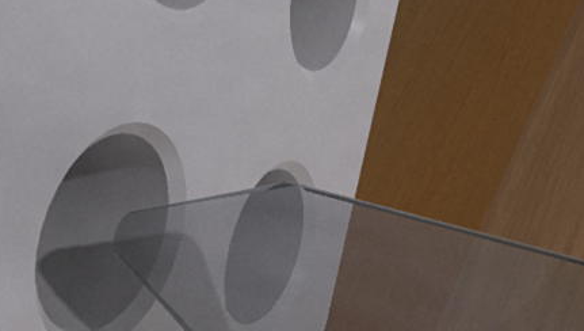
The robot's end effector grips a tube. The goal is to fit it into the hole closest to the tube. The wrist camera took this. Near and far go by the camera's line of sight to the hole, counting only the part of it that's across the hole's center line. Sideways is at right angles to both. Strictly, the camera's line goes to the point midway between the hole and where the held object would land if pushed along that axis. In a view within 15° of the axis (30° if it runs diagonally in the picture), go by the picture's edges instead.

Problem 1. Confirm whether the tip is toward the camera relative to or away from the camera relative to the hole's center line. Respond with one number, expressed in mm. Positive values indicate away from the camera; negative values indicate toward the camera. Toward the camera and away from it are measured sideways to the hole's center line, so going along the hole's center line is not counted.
0.9
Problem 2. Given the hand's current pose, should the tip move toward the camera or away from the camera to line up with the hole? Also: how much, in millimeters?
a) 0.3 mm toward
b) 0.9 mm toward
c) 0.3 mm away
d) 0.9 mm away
b
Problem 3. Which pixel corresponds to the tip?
(128, 234)
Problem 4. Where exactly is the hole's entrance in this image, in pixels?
(118, 236)
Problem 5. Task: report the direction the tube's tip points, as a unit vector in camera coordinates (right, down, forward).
[-0.82, -0.13, 0.55]
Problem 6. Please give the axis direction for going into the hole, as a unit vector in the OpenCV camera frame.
[-0.82, -0.13, 0.55]
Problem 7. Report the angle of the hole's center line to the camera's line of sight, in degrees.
54°
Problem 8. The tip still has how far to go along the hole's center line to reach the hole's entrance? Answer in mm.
1.0 mm
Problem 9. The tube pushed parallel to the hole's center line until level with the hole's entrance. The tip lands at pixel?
(123, 232)
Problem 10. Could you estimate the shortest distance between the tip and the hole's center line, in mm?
1.2 mm
